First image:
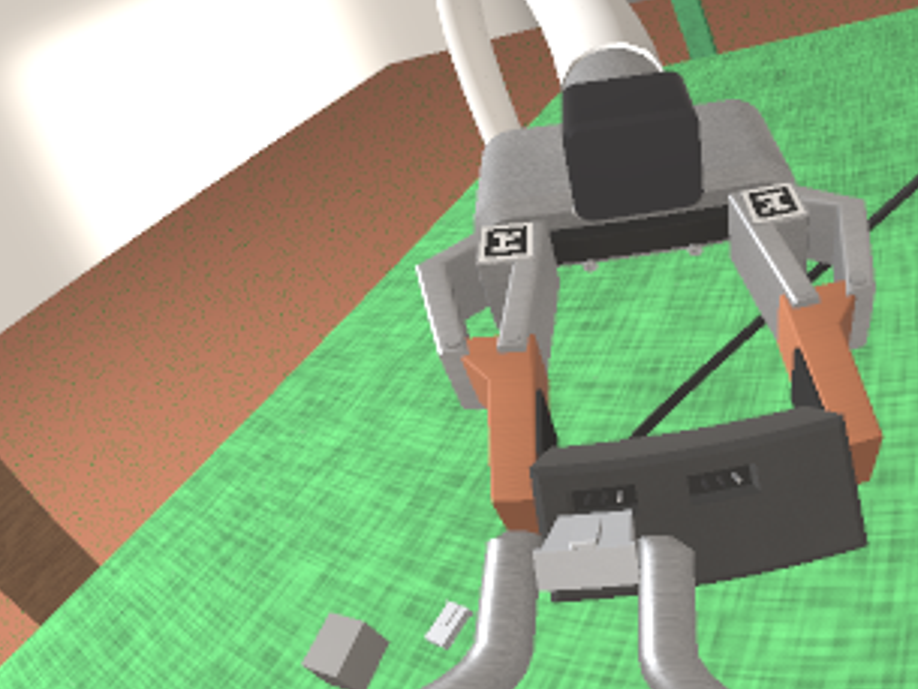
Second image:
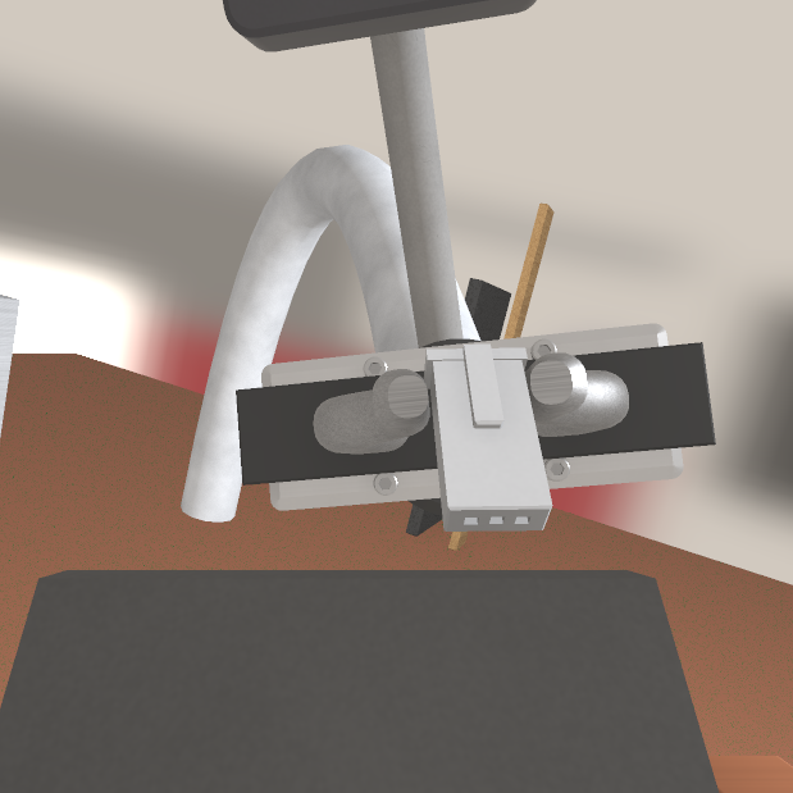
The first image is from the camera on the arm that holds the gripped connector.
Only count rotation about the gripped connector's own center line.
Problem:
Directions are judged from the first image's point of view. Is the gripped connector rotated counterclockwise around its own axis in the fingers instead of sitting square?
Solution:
yes
